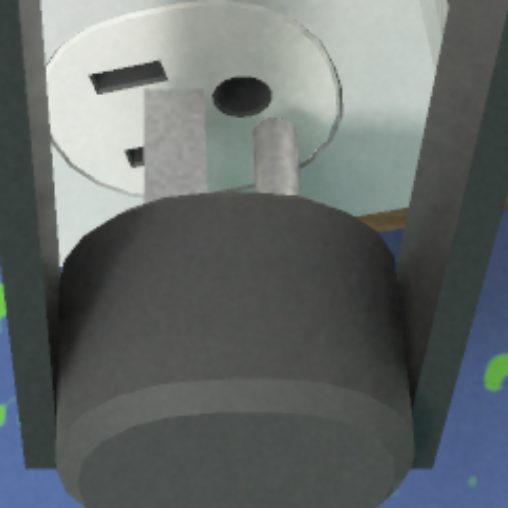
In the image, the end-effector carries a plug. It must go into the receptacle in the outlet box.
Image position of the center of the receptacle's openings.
(190, 107)
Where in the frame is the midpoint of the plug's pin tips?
(219, 129)
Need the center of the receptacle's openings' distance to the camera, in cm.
18.8 cm
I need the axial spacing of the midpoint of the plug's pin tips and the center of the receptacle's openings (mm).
4 mm
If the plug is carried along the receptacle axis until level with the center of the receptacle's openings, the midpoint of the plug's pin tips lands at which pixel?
(219, 104)
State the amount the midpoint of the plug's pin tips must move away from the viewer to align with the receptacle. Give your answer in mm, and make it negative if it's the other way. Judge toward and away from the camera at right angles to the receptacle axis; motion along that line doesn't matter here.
0
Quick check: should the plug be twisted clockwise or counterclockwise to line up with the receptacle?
counterclockwise
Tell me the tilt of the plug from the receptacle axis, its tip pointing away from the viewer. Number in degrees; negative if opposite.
-2
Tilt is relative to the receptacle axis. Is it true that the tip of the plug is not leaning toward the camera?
No
